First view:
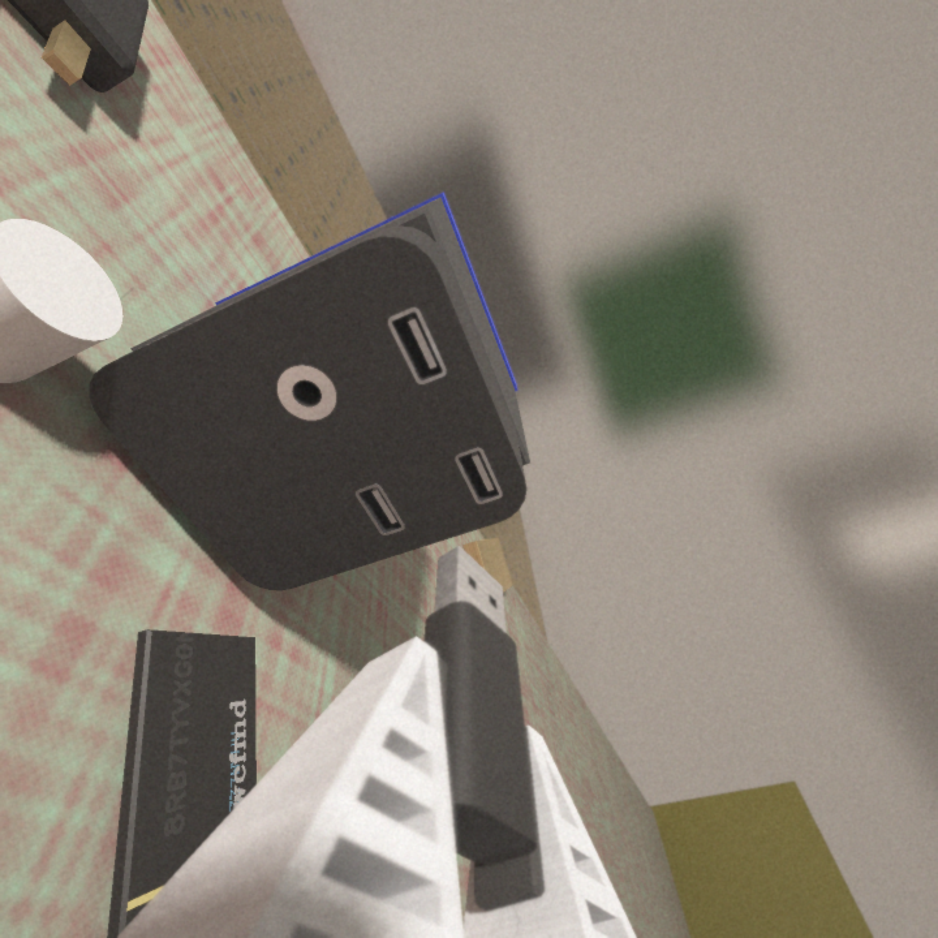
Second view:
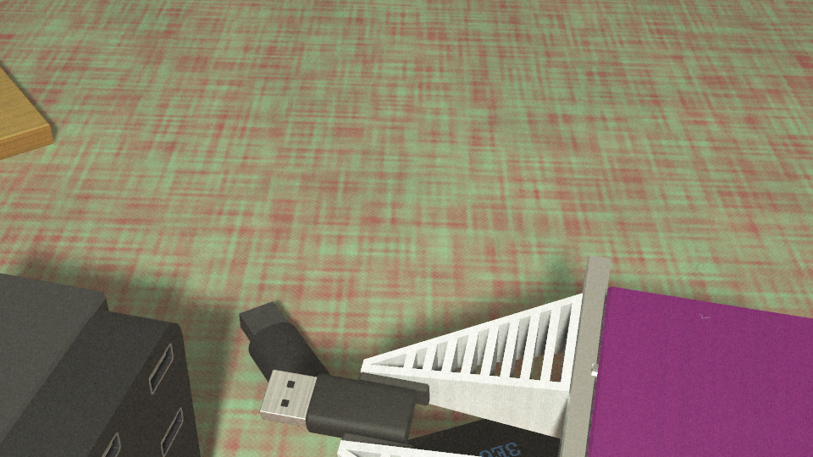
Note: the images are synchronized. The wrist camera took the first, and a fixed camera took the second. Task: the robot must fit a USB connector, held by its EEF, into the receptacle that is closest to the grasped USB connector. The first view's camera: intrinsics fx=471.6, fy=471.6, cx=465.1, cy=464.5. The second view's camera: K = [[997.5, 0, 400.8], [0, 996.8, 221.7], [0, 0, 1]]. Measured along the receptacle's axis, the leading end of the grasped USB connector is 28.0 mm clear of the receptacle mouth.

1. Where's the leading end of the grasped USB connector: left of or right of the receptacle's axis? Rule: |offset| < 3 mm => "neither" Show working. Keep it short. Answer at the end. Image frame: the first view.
Tip at (470, 572), receptacle at (479, 476)
Gap along the axis ≈ 28.0 mm
Pushed straight in, it lands at (470, 480)
Its miss has a component of 8.7 px left
Scale that way ≈ 4.62 px/mm
Offset = 8.7 / 4.62 = 1.9 mm
Answer: neither
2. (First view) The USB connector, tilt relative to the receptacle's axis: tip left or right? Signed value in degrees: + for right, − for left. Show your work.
Tip at (470, 572)
30 mm back along its center line: (473, 765)
If it were straight, that would be at (471, 763)
The difference has a component of 2.0 px right
At about 8.92 px/mm, that's 2.0 / 8.92 = 0.2 mm
Its rear end leans asin(0.2 / 30) = 0° that way
Answer: 0
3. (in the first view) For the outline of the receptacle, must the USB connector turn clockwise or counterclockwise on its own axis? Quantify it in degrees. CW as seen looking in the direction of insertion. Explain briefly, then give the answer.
Across its tip, its midline runs from (460, 578) to (481, 566)
Matched to the receptacle, that would run from (458, 575) to (483, 568)
So it's rolled about 16° counterclockwise
Answer: 16° clockwise
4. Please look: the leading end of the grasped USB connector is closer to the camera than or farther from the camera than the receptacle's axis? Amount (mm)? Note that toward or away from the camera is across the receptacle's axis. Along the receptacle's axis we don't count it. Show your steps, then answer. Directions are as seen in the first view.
The first view: tip at (470, 572), receptacle at (479, 476)
The second view: tip at (267, 394), receptacle at (161, 368)
Let g be the gap along the axis, d the offset away from the first view's camera, and s the offset to the right in the first view
s ≈ -1.9 mm
In the first view it looks 15.8 mm out along the axis: 0.54 g + 0.84 d + 0.01 s = 15.8
In the second view it looks 26.7 mm out along the axis: 0.93 g + 0.32 d - 0.17 s = 26.7
Solving: g = 28.1 mm, d = 0.8 mm
Answer: 0.8 mm farther
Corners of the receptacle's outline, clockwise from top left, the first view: (457, 457), (479, 450), (499, 495), (479, 501)
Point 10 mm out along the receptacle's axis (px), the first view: (480, 504)
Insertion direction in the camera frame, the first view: [0.01, -0.52, 0.85]
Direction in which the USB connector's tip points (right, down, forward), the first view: [0.00, -0.53, 0.85]
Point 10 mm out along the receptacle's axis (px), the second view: (198, 375)
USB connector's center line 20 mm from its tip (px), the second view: (344, 407)
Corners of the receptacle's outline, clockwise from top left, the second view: (170, 344), (172, 358), (152, 392), (149, 378)
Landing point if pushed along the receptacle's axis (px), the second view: (162, 373)
